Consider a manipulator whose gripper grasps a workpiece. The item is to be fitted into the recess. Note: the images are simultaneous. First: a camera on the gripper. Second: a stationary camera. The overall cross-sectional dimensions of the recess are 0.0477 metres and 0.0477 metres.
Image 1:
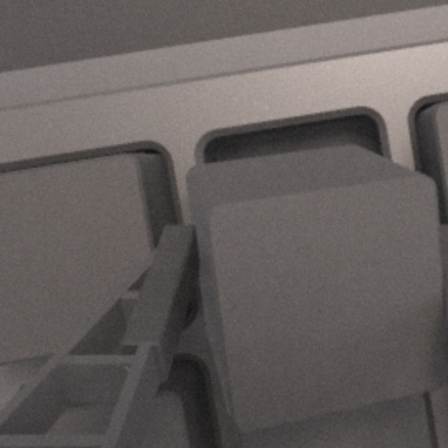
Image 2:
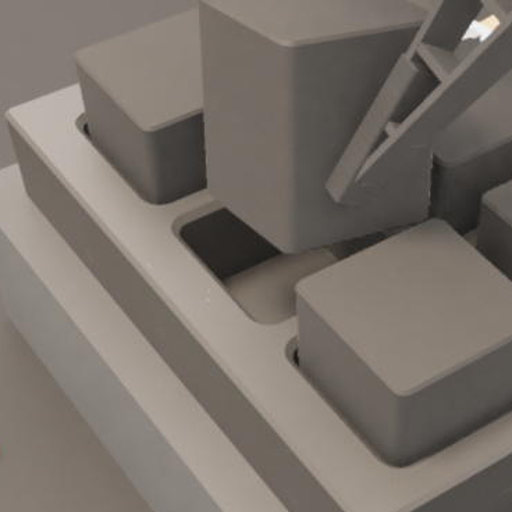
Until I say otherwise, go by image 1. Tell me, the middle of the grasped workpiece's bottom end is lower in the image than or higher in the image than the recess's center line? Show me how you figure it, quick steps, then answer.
Leading end at (285, 240), recess at (303, 213)
Gap along the axis ≈ 12.2 mm
Pushed straight in, it lands at (287, 236)
Its miss has a component of 23.0 px toward the bottom of the picture
Scale that way ≈ 3.73 px/mm
Offset = 23.0 / 3.73 = 6.2 mm
=> lower
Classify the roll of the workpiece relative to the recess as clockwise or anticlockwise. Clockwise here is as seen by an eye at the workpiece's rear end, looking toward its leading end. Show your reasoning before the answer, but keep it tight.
Across its leading end, its midline runs from (199, 254) to (366, 227)
Matched to the recess, that would run from (200, 258) to (366, 224)
So it's rolled about 3° clockwise
=> clockwise
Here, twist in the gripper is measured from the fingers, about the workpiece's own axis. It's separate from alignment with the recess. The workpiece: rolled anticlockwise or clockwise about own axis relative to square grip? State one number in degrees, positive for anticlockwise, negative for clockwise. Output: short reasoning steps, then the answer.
Across its leading end, its midline runs from (199, 254) to (366, 227)
Square in the fingers, that would run from (198, 247) to (367, 235)
So it's rolled about 5° anticlockwise
=> 5
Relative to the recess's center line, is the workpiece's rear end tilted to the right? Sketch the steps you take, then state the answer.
Leading end at (285, 240)
50 mm back along its center line: (334, 302)
If it were straight, that would be at (272, 268)
The difference has a component of 61.5 px to the right
At about 5.29 px/mm, that's 61.5 / 5.29 = 11.6 mm
Its rear end leans asin(11.6 / 50) = 13° that way, so its leading end points to the left
=> yes
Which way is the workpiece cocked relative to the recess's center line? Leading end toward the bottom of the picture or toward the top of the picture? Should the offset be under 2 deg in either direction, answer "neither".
up
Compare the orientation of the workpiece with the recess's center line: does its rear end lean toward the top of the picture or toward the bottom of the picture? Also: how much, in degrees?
8 deg down
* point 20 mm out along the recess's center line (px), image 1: (300, 218)
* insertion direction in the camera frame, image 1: [-0.07, -0.03, 1.00]
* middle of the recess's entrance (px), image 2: (290, 238)
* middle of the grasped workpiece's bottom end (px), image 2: (316, 206)
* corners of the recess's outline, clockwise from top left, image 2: (172, 223), (313, 162), (411, 254), (264, 324)
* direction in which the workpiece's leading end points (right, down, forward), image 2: [-0.04, 0.79, 0.62]
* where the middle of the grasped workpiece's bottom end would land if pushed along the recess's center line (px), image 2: (317, 241)
